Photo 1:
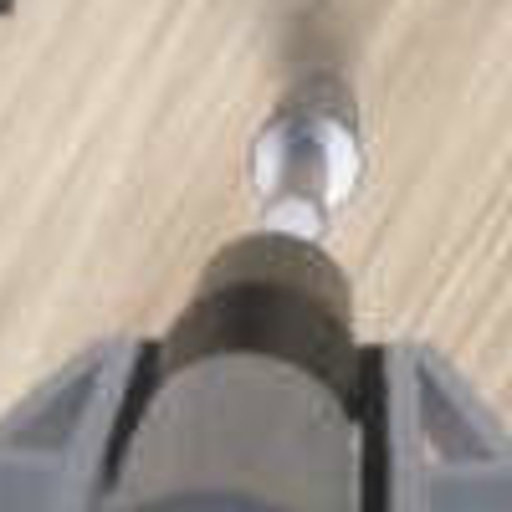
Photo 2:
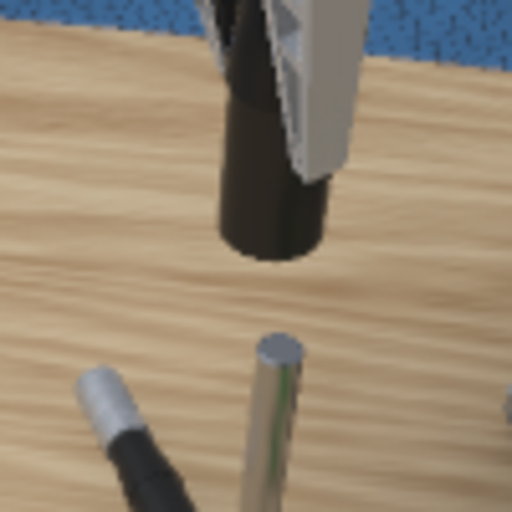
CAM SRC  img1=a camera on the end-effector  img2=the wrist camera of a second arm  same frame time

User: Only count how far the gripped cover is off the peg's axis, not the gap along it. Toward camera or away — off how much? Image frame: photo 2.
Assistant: 1 mm toward the camera.

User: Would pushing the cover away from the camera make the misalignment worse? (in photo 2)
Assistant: No
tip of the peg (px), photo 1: (291, 225)
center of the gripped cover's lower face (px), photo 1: (273, 306)
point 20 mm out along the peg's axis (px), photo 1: (281, 264)
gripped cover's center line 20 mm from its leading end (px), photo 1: (261, 370)
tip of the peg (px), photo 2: (280, 347)
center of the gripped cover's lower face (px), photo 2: (270, 227)
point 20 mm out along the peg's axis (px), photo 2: (295, 234)
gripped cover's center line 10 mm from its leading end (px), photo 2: (277, 164)
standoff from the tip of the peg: 22 mm
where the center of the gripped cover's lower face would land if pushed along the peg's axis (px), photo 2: (256, 350)
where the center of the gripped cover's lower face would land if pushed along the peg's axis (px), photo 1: (284, 258)

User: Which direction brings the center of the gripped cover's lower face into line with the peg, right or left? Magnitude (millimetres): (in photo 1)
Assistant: 1 mm right
